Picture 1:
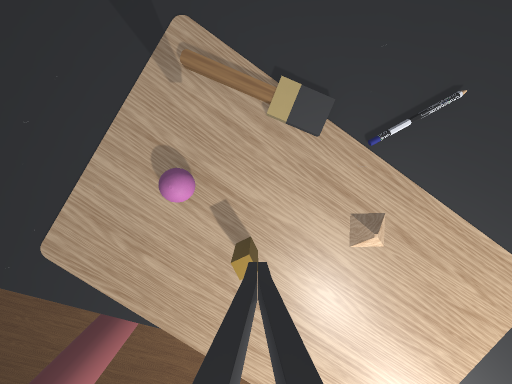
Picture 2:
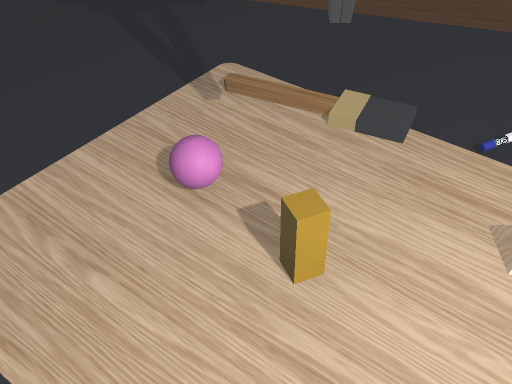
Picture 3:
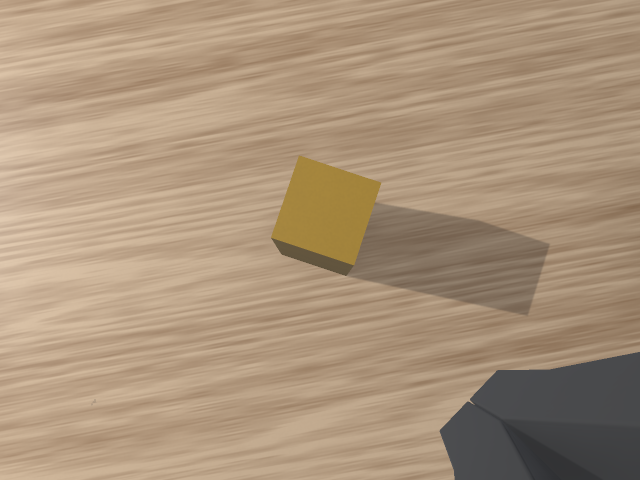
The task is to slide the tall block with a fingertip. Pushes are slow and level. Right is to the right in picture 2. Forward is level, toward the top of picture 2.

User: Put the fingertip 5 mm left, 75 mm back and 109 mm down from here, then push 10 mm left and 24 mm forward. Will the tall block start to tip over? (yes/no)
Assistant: yes
